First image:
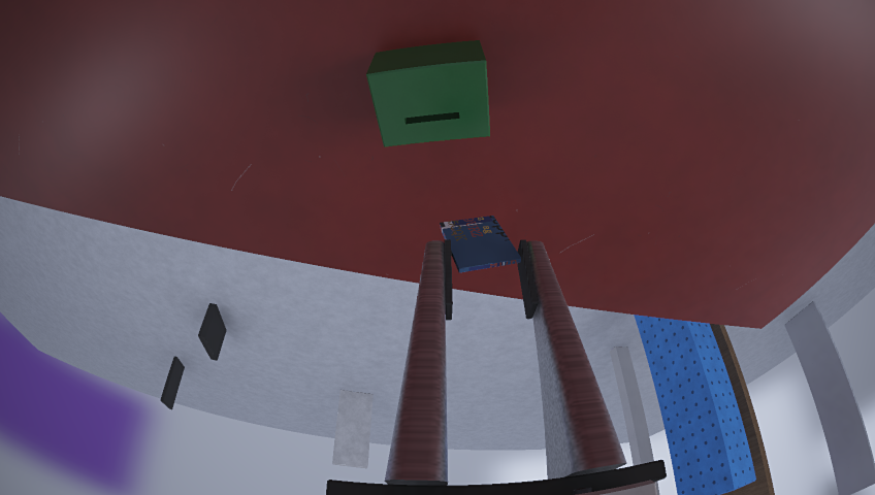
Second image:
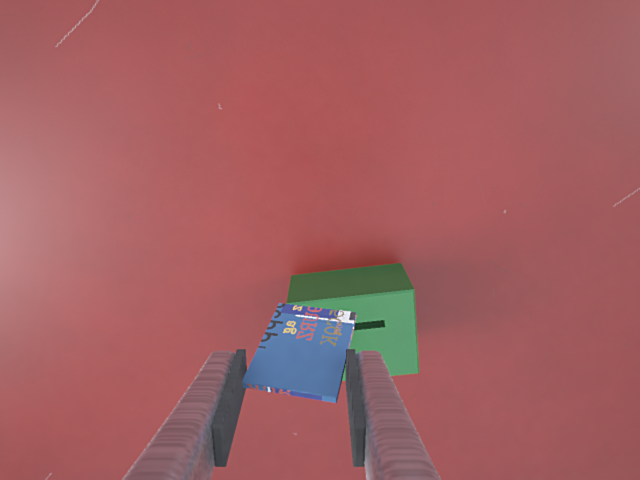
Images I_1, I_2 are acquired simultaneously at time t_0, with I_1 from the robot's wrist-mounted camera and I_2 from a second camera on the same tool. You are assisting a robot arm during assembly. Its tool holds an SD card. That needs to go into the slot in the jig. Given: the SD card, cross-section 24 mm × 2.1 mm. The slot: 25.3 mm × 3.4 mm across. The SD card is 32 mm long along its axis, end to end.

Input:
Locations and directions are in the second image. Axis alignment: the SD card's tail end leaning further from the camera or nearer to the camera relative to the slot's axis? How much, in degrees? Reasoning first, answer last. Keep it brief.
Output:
Leading end at (317, 309)
30 mm back along its center line: (290, 386)
If it were straight, that would be at (316, 367)
The difference has a component of 20.8 px further from the camera
At about 3.53 px/mm, that's 20.8 / 3.53 = 5.9 mm
Its tail end leans asin(5.9 / 30) = 11° that way, so its leading end points nearer to the camera
=> 11° further
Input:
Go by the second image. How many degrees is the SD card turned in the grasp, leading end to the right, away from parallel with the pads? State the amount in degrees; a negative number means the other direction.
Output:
12
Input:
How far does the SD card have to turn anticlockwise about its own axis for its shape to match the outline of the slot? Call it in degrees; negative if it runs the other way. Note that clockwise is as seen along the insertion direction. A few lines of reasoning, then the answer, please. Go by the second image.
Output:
Across its leading end, its midline runs from (279, 305) to (356, 314)
Matched to the slot, that would run from (280, 308) to (356, 310)
So it's rolled about 7° clockwise
=> 7
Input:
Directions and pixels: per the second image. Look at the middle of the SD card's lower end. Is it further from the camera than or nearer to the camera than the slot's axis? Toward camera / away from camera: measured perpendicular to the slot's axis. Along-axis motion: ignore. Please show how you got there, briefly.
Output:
The second image: leading end at (317, 309), slot at (354, 326)
The first image: leading end at (466, 220), slot at (432, 118)
Let g be the gap along the axis, d the offset away from the second image's camera, and s the offset to the right in the second image
s ≈ -12.5 mm
In the second image it looks -6.6 mm out along the axis: 0.49 g + 0.87 d + 0.06 s = -6.6
In the first image it looks 42.9 mm out along the axis: 0.48 g - 0.87 d + 0.1 s = 42.9
Solving: g = 39.5 mm, d = -29.0 mm
=> nearer
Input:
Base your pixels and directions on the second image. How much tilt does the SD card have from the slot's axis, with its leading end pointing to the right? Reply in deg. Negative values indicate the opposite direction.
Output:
14
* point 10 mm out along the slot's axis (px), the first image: (431, 128)
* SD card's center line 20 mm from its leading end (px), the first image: (481, 247)
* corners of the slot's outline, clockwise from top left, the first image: (404, 118), (459, 112), (459, 118), (405, 124)
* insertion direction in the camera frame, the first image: [0.00, -0.75, 0.67]
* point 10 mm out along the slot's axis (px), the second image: (356, 339)
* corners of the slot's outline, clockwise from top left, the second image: (323, 326), (384, 319), (385, 327), (324, 333)
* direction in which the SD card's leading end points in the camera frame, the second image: [0.22, -0.50, 0.84]
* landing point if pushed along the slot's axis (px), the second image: (317, 263)
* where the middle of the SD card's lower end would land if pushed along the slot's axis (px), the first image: (462, 166)
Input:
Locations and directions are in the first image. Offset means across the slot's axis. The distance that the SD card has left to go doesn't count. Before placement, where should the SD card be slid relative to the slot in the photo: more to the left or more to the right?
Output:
It should be slid more to the left.
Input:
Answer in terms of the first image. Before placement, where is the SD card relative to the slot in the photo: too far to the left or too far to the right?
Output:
It's too far to the right.
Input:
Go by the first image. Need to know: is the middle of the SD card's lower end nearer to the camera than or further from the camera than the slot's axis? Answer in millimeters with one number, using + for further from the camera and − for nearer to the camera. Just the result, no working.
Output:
28.4
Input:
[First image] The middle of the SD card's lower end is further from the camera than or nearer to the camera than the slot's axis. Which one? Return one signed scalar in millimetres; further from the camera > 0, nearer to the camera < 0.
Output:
28.4
